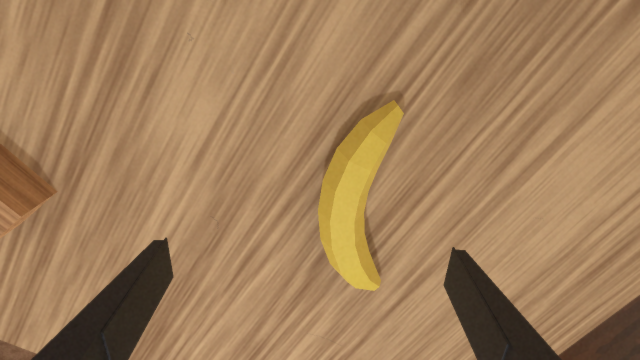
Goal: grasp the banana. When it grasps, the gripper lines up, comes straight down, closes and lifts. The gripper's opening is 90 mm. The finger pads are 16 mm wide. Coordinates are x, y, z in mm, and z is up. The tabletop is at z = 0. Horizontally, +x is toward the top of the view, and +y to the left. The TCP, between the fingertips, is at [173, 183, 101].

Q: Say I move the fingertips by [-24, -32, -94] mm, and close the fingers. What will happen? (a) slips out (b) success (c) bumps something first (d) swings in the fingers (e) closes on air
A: b
